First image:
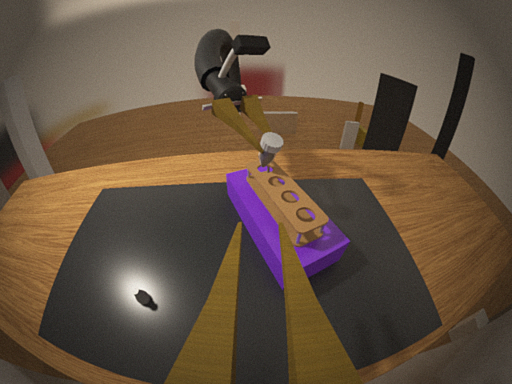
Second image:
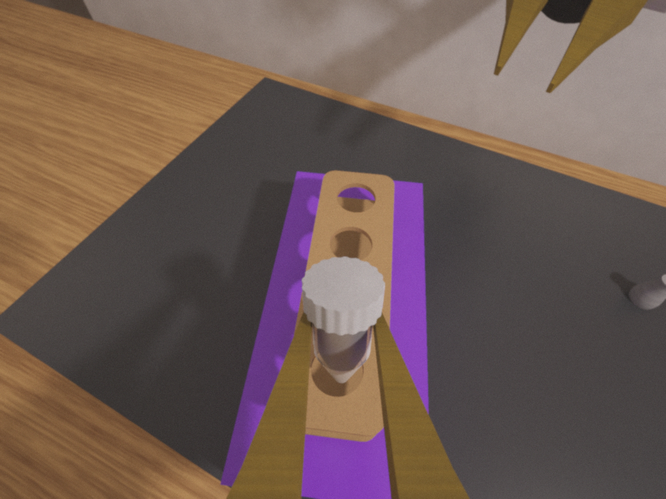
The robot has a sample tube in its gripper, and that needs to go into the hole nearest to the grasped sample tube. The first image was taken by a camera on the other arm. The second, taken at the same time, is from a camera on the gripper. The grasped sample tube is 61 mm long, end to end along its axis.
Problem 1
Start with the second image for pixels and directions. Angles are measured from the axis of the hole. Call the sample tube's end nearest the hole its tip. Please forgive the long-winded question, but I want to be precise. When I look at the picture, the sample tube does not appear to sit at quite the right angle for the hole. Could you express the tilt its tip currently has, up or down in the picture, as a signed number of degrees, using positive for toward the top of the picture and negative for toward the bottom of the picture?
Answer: -21°
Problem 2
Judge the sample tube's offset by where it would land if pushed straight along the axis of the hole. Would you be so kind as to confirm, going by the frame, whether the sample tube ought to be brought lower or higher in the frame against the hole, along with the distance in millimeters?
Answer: Higher, 5 mm
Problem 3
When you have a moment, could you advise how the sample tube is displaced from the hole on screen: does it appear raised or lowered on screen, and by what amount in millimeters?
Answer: Lowered, 5 mm
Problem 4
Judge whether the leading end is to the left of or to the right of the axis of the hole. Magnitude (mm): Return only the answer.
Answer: right, 2 mm
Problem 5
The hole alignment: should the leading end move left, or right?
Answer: left
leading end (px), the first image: (262, 166)
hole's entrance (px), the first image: (265, 168)
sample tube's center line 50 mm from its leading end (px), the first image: (271, 144)
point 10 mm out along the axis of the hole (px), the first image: (265, 163)
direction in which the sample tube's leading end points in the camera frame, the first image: [-0.21, 0.52, 0.83]
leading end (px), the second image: (341, 377)
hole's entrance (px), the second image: (337, 368)
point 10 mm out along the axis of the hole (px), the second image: (337, 363)
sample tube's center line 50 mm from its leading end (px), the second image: (342, 302)
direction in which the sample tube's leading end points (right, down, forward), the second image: [0.00, 0.81, 0.59]
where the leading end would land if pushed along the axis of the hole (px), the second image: (341, 378)
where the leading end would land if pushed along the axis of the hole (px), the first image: (262, 167)
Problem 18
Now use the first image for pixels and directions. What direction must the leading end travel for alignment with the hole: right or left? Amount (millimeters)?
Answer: right, 4 mm
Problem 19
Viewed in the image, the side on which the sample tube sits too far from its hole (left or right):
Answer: Left
